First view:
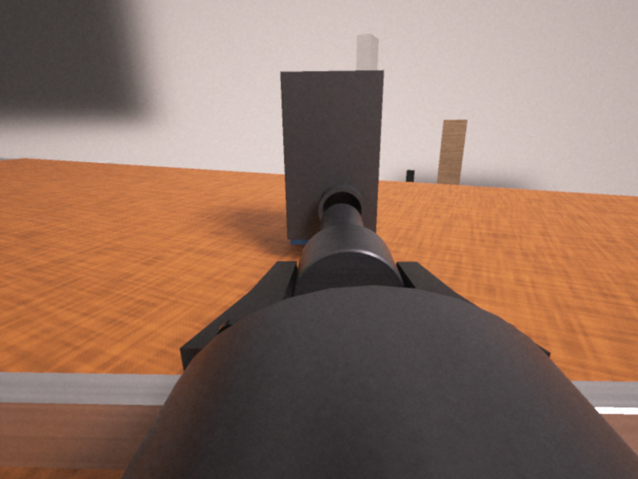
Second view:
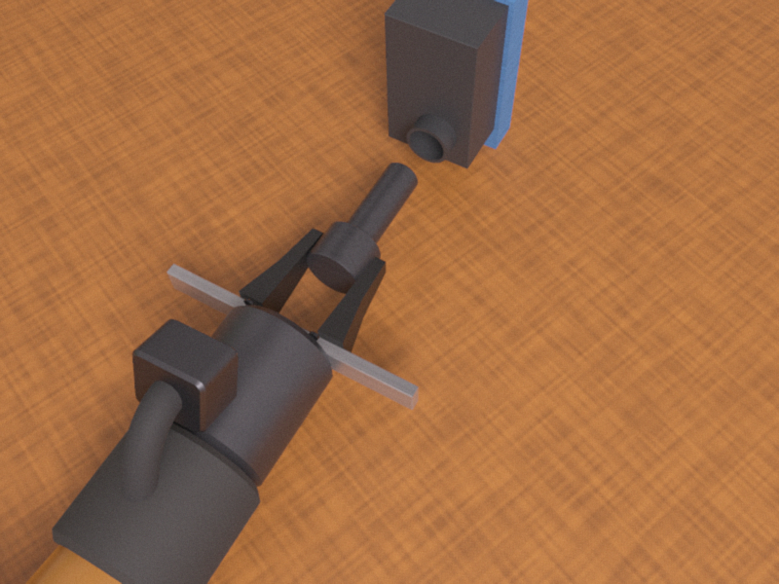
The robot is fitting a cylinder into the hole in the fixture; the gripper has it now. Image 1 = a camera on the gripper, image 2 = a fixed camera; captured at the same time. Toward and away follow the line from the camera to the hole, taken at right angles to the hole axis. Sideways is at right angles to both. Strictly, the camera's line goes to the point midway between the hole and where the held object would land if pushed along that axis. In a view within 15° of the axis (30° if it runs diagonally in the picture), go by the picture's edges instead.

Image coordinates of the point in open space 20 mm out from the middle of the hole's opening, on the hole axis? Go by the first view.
(343, 222)
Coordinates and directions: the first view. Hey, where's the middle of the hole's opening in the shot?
(341, 211)
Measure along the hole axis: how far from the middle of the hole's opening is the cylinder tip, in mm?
23 mm
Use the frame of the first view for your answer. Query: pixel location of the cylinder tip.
(341, 222)
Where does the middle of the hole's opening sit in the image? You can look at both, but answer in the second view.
(426, 145)
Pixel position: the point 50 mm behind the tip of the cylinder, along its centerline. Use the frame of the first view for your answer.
(345, 270)
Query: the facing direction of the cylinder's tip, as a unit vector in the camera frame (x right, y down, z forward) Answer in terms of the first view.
[0.03, -0.34, 0.94]
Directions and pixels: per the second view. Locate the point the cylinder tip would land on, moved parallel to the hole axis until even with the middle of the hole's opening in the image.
(424, 144)
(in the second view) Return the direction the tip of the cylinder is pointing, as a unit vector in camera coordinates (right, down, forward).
[0.49, -0.75, 0.45]
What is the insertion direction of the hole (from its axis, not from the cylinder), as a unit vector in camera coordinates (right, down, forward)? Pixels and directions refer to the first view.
[0.03, -0.34, 0.94]
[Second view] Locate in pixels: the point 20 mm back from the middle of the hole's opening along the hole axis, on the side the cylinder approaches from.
(408, 171)
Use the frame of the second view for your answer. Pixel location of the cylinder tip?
(403, 174)
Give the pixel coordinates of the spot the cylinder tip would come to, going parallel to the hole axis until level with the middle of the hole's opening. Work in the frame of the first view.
(339, 209)
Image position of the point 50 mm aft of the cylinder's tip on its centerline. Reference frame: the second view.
(353, 244)
